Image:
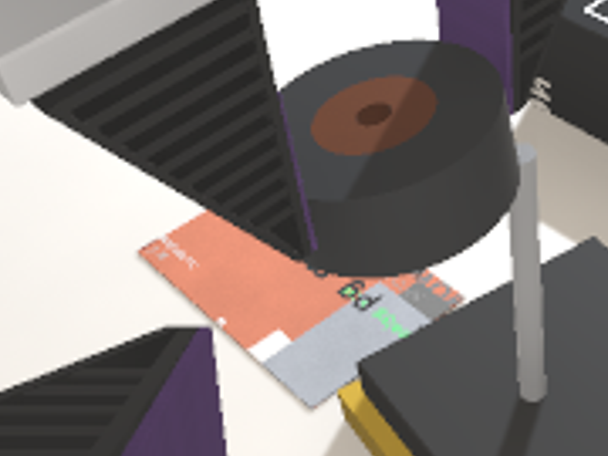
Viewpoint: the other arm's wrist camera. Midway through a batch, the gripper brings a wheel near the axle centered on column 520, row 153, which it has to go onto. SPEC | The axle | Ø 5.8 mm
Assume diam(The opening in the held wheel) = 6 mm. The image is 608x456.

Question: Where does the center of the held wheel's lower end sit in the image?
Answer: (399, 196)
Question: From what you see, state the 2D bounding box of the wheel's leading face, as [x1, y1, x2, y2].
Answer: [281, 121, 521, 281]
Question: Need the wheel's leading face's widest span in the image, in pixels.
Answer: 246
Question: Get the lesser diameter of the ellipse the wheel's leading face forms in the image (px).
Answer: 149
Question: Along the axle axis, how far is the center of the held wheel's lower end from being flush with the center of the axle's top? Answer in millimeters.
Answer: 3.2 mm
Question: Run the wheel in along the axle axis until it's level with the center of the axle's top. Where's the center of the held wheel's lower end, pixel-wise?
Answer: (401, 210)
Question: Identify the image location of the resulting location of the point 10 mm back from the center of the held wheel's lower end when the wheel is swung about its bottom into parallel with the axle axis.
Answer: (391, 148)
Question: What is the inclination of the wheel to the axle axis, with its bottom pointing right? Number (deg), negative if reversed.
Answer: 7
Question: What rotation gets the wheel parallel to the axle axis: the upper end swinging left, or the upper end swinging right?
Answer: Right
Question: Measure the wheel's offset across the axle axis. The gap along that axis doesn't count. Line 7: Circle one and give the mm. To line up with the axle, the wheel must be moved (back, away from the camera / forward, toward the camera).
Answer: Back, away from the camera, 11.8 mm
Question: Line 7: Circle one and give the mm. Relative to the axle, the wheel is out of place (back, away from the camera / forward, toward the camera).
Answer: Forward, toward the camera, 11.8 mm
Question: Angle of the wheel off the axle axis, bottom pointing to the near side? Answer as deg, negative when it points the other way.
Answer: 3
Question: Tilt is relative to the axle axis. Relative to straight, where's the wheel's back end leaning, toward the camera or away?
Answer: It's leaning away from the camera.
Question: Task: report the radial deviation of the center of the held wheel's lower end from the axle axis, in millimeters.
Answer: 24.6
